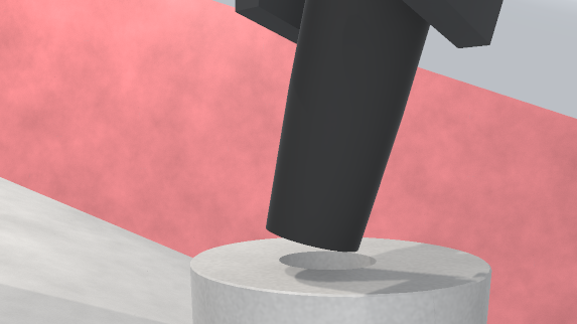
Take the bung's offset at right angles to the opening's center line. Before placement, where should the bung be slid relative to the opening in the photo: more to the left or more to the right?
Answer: It should be slid more to the right.

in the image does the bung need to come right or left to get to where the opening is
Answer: right

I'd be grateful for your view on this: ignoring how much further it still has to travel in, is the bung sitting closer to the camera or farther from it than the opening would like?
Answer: closer

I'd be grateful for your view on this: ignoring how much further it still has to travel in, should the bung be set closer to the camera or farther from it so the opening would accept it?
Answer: farther

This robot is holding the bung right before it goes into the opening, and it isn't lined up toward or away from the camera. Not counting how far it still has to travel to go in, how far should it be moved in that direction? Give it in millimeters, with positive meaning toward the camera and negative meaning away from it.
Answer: -11.1 mm

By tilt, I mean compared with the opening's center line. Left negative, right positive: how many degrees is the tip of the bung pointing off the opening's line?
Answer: -13°

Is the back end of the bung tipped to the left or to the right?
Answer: right
